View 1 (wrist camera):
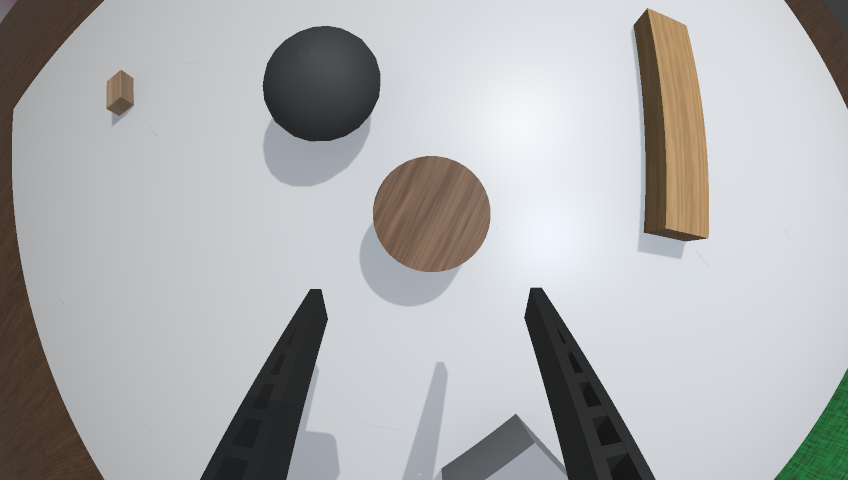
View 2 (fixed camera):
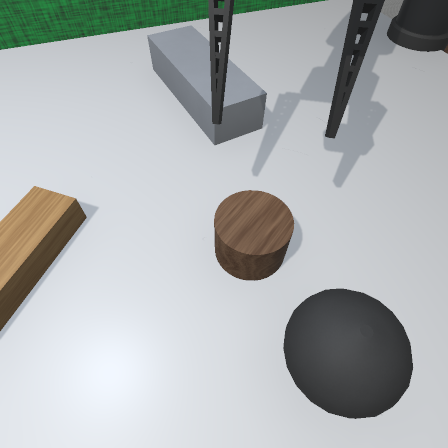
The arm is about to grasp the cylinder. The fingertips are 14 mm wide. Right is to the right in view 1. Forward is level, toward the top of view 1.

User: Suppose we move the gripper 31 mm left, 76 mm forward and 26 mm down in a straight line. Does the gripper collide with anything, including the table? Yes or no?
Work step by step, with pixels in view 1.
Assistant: Path of the gripper's tip: (426, 305) to (358, 128)
Height above the table: 89 mm to 63 mm
Nothing is in the way.
Answer: No
